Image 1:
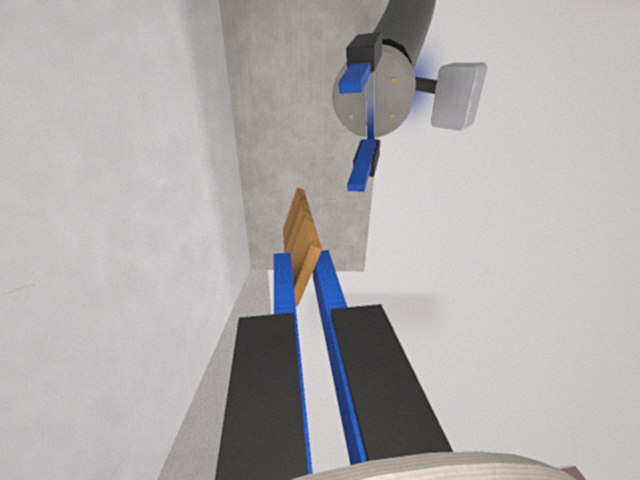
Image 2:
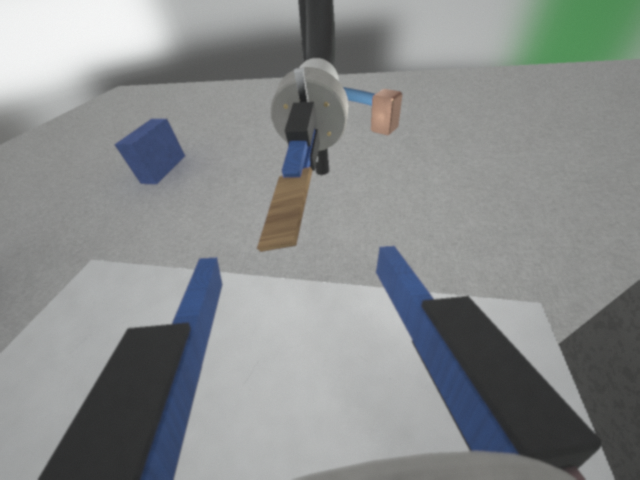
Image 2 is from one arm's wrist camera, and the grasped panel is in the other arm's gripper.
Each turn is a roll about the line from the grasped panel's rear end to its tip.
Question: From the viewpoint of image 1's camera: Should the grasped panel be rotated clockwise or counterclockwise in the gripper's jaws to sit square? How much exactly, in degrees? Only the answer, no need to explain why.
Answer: 20 degrees counterclockwise
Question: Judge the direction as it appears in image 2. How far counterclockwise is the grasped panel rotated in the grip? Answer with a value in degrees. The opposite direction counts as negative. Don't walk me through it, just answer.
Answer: 20
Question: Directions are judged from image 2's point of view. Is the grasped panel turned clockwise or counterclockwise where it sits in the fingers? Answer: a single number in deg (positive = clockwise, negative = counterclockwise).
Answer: -20
